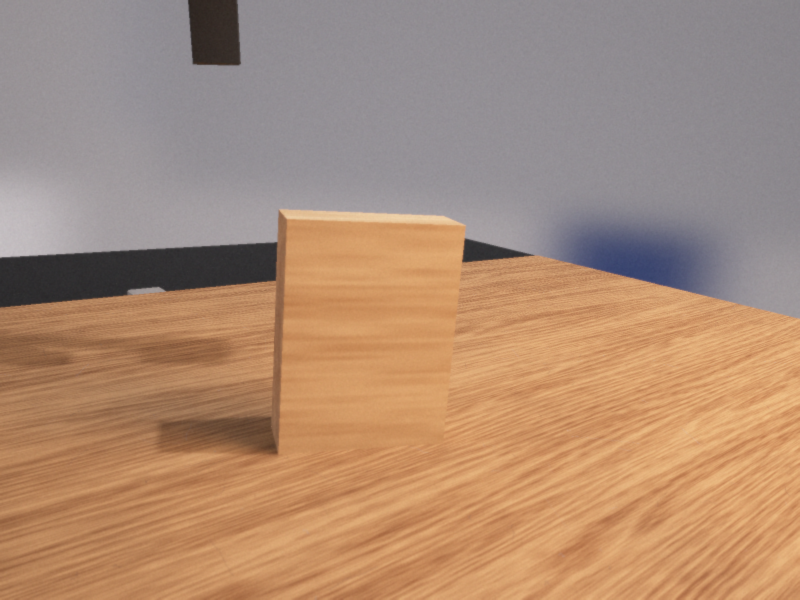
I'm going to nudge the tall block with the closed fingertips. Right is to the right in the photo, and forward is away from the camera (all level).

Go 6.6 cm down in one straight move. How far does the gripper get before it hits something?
All the way
